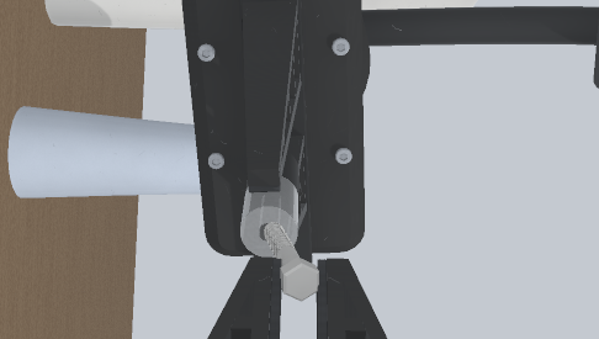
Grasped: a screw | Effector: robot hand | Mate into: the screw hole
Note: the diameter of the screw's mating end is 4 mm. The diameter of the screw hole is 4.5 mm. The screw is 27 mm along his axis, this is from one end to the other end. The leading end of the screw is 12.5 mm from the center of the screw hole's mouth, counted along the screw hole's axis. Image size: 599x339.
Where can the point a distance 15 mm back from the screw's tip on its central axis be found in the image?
(288, 258)
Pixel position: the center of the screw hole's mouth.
(268, 232)
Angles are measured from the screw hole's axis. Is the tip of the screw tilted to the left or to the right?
The tip is tilted to the left.
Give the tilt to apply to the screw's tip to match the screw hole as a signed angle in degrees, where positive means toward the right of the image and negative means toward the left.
+12°
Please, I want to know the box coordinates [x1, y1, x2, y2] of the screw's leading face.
[263, 221, 282, 240]
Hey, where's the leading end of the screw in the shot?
(273, 230)
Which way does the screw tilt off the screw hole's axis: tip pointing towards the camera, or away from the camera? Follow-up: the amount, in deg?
8° away
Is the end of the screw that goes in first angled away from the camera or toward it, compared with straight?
away
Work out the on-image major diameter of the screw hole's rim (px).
21
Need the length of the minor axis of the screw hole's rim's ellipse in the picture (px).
18
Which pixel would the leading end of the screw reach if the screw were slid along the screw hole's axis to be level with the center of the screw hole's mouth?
(275, 204)
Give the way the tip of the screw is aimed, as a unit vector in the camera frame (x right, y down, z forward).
[-0.20, -0.32, 0.93]
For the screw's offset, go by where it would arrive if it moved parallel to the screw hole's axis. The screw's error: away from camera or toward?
Toward the camera.
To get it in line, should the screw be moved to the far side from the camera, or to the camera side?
To the far side from the camera, 6.8 mm.
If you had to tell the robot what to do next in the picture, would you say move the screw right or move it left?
I'd say move it left.
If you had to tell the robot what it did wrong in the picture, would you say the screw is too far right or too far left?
I'd say it's too far right.
